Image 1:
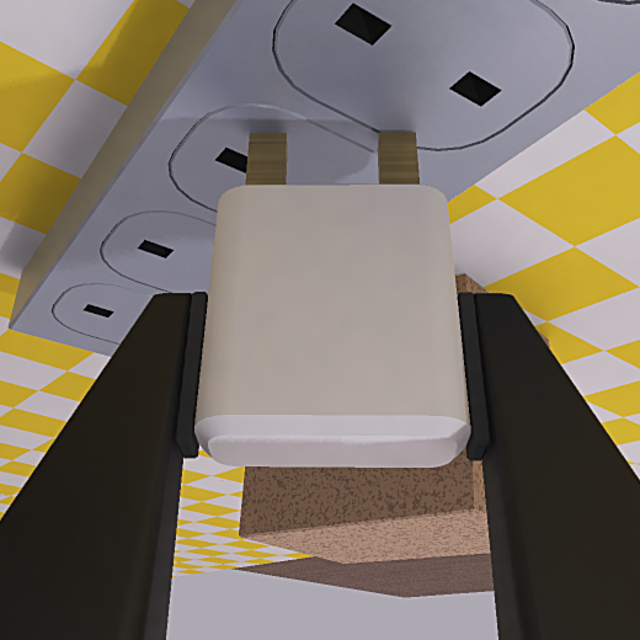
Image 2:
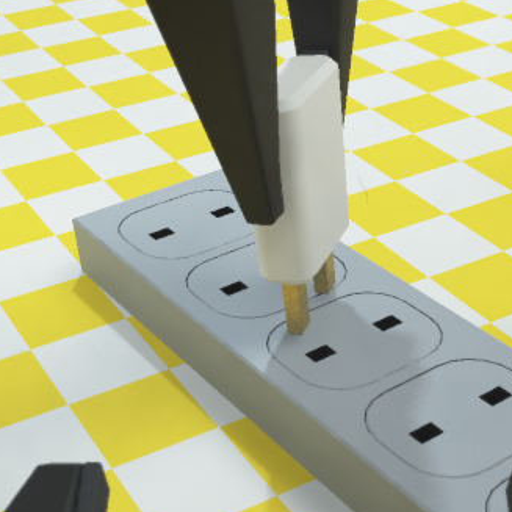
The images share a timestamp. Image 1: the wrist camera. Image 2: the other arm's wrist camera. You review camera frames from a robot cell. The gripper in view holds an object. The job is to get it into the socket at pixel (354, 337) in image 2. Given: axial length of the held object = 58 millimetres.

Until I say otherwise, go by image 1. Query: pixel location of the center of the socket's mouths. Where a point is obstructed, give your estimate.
(288, 183)
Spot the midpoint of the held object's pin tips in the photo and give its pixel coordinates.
(332, 139)
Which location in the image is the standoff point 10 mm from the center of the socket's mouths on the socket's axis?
(284, 227)
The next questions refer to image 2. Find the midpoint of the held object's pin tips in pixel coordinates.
(312, 308)
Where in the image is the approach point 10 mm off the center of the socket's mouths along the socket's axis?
(356, 304)
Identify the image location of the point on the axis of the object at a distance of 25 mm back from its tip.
(303, 217)
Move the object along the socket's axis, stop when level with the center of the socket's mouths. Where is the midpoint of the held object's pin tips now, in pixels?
(312, 311)
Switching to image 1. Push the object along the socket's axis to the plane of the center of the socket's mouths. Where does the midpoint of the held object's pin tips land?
(332, 135)
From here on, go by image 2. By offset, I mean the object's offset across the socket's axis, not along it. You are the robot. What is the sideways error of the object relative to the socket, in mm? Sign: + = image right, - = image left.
-11.1 mm
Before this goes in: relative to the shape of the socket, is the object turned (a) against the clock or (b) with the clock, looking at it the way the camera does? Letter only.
a
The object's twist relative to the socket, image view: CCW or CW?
CCW
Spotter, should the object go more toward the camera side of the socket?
Yes
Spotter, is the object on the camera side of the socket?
No
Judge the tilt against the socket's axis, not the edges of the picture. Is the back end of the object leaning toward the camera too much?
No
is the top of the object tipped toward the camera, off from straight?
no
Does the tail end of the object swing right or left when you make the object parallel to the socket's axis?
right
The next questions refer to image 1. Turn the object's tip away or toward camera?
toward
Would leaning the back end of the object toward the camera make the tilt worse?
Yes
